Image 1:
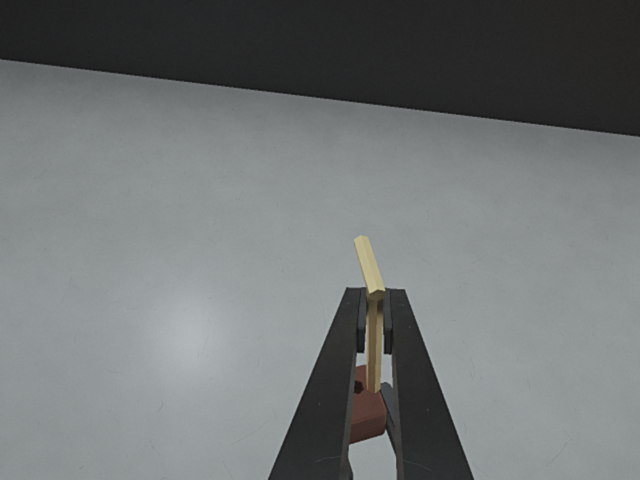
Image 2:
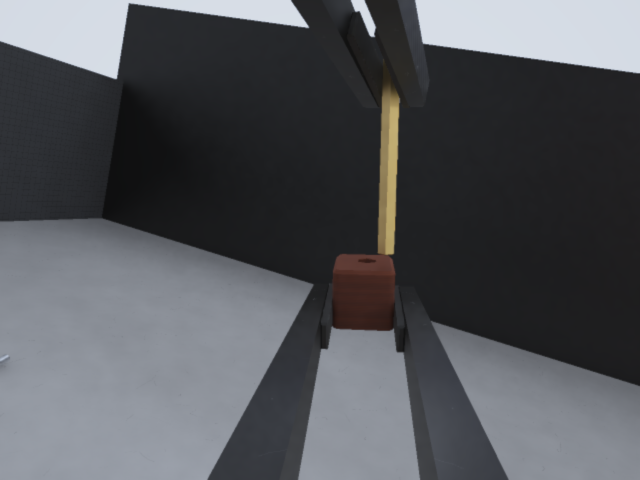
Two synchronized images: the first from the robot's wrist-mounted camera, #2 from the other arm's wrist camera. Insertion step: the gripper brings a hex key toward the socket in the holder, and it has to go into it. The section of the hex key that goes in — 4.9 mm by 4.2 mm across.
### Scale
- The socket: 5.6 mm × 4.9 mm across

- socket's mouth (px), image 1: (356, 387)
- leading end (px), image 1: (373, 387)
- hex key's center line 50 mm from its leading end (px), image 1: (375, 294)
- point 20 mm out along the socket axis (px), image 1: (355, 355)
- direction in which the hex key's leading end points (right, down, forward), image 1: [0.06, 0.71, 0.70]
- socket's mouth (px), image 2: (366, 260)
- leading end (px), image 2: (385, 253)
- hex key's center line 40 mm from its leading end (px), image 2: (390, 101)
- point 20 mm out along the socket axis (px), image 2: (368, 189)
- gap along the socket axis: 0.0029 m
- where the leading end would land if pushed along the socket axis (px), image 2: (385, 263)
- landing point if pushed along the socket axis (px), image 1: (373, 391)
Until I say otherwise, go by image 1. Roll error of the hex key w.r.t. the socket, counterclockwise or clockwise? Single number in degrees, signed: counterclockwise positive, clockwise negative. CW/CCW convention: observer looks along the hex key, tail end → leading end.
-6
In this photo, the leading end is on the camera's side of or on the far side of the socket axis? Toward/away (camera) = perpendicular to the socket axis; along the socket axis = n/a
camera's side
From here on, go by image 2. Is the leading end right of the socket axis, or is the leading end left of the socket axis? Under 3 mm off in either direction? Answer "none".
right
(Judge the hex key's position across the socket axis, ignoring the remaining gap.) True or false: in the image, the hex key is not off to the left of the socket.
True
